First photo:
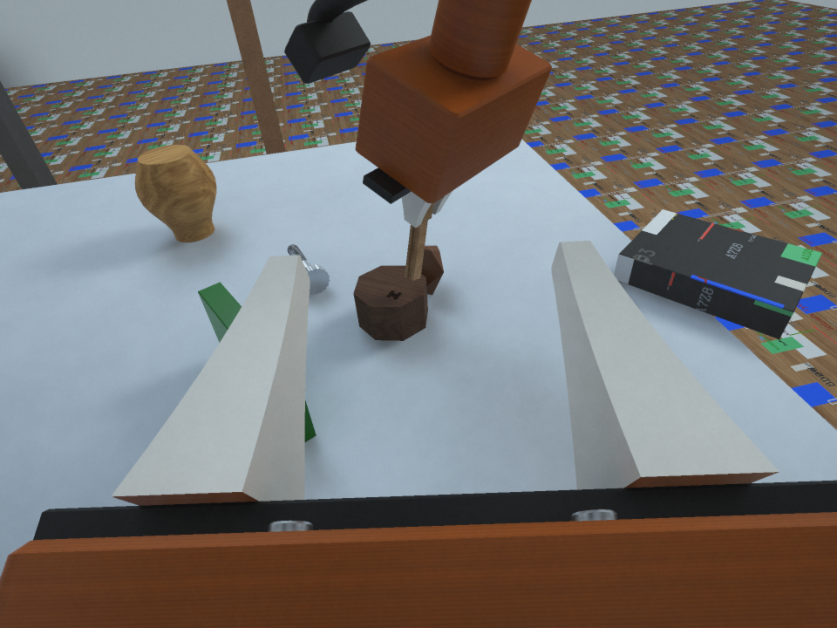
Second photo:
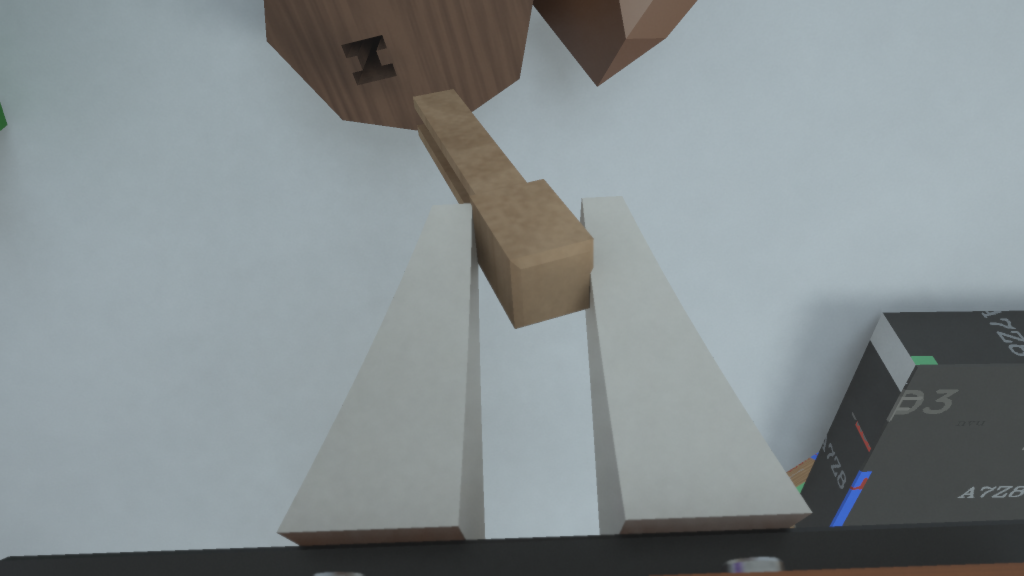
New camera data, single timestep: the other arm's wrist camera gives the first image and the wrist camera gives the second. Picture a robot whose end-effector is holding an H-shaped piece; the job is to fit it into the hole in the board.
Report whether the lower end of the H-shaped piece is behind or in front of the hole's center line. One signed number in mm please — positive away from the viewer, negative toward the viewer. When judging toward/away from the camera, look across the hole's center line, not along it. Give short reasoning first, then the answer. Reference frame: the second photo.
The second photo: tip at (435, 112), hole at (369, 60)
The first photo: tip at (412, 277), hole at (393, 295)
Let g be the gap along the axis, d the offset away from the second photo's camera, and s the offset to the right in the second photo
s ≈ 14.5 mm
In the second photo it looks 3.7 mm out along the axis: 0.41 g + 0.91 d - 0.11 s = 3.7
In the first photo it looks 10.2 mm out along the axis: 0.8 g - 0.56 d + 0.23 s = 10.2
Solving: g = 9.6 mm, d = 1.5 mm
Answer: 1.5

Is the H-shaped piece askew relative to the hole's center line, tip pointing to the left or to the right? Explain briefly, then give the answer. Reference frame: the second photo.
Tip at (435, 112)
50 mm back along its center line: (528, 248)
If it were straight, that would be at (409, 277)
The difference has a component of 105.1 px to the right
At about 7.29 px/mm, that's 105.1 / 7.29 = 14.4 mm
Its rear end leans asin(14.4 / 50) = 17° that way, so its tip points to the left
Answer: left

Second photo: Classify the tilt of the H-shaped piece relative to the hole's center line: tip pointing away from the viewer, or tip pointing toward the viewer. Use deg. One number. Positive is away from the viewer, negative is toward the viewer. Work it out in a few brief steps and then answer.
Tip at (435, 112)
50 mm back along its center line: (528, 248)
If it were straight, that would be at (409, 277)
The difference has a component of 46.5 px toward the viewer
At about 5.92 px/mm, that's 46.5 / 5.92 = 7.9 mm
Its rear end leans asin(7.9 / 50) = 9° that way, so its tip points away from the viewer
Answer: 9

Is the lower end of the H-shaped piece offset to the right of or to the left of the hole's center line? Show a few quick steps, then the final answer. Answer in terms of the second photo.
Tip at (435, 112), hole at (369, 60)
Gap along the axis ≈ 9.6 mm
Pushed straight in, it lands at (439, 91)
Its miss has a component of 75.2 px to the right
Scale that way ≈ 5.18 px/mm
Offset = 75.2 / 5.18 = 14.5 mm
Answer: right

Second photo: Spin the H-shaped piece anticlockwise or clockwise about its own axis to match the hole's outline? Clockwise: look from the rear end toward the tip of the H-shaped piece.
anticlockwise

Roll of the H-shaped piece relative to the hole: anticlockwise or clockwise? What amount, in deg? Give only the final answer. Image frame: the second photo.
clockwise, 10 degrees

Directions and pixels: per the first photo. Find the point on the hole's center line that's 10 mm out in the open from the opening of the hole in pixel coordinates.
(392, 283)

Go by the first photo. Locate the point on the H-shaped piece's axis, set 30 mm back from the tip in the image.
(417, 235)

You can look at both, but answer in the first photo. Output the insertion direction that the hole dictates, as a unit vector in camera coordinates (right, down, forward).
[0.06, 0.77, 0.64]

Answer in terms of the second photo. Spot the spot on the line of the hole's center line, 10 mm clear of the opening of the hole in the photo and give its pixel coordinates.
(361, 81)

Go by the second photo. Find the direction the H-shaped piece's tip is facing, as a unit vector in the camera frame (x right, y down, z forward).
[-0.34, -0.57, 0.75]

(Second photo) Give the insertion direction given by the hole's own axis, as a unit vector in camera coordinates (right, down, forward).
[-0.01, -0.64, 0.77]

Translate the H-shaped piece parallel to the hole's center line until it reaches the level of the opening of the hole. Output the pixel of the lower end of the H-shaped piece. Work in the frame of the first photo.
(413, 289)

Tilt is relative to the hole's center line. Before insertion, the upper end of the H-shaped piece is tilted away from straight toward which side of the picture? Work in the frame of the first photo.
Right

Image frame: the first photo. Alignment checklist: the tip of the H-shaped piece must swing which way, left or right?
right

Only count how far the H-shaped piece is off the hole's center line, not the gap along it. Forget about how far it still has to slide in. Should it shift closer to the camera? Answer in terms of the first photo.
Yes

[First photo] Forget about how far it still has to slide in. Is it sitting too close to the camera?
No
